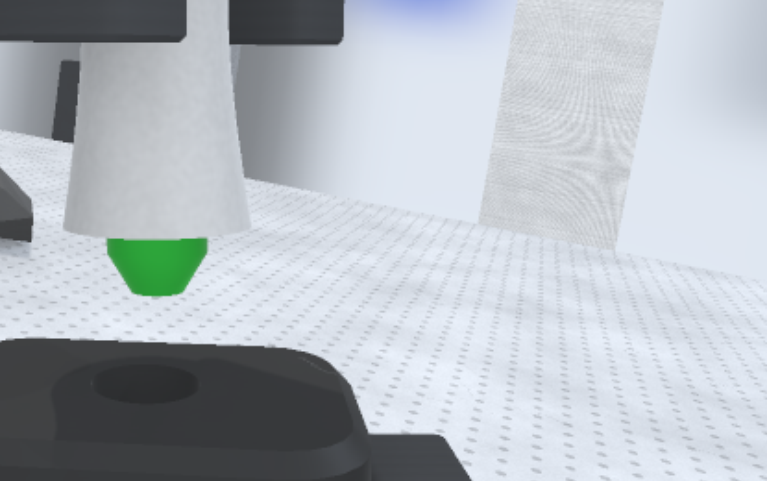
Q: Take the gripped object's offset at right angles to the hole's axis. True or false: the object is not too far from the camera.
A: False

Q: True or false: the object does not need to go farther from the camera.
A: True

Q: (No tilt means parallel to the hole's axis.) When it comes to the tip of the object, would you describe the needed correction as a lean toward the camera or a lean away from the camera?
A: Away

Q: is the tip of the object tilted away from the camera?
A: no

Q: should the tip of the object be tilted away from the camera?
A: yes

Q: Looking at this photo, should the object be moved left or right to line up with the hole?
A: It should be moved left.

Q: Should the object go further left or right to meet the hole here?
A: left

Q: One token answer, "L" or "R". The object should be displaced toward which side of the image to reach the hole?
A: L
